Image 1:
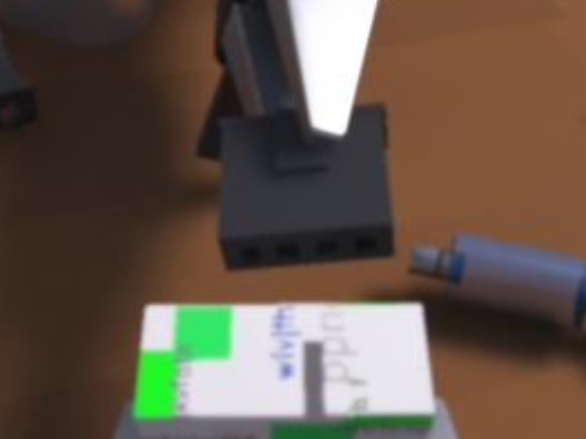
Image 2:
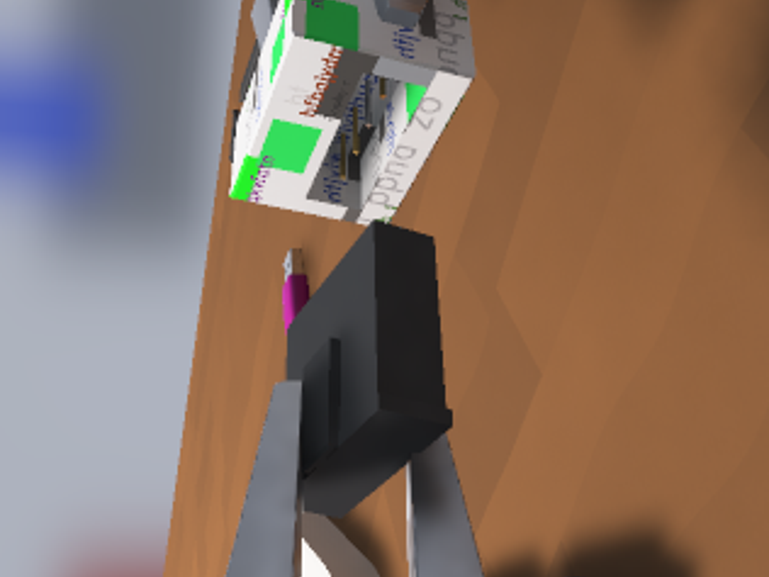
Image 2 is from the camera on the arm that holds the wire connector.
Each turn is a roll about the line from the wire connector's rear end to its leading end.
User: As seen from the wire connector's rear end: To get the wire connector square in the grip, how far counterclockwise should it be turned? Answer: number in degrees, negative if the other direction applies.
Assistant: 26

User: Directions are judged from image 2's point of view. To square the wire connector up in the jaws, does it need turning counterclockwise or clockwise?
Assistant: Counterclockwise

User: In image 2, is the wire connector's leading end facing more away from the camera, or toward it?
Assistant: Away

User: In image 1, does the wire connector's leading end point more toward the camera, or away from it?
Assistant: Toward
